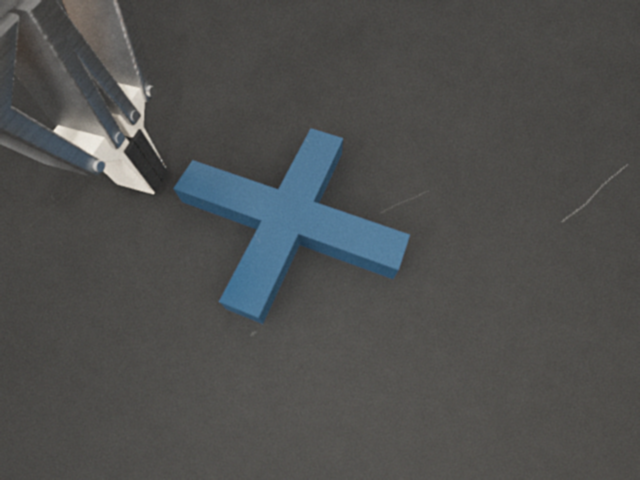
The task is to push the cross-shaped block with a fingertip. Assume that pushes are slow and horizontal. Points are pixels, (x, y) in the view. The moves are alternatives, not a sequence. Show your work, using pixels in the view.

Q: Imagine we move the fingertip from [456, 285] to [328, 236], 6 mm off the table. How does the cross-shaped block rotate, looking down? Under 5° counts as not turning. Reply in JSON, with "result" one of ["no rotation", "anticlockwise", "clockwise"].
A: Center of mass: [288, 217]
Looking along the push, its line passes 2 mm left of the center of mass.
That leaves almost no lever to turn it.
Answer: {"result": "no rotation"}

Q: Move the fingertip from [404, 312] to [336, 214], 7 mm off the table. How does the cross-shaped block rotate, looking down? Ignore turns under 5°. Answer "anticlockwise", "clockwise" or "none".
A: Center of mass: [288, 217]
Looking along the push, its line passes 21 mm right of the center of mass.
Pushing on the right turns it counterclockwise.
Answer: anticlockwise
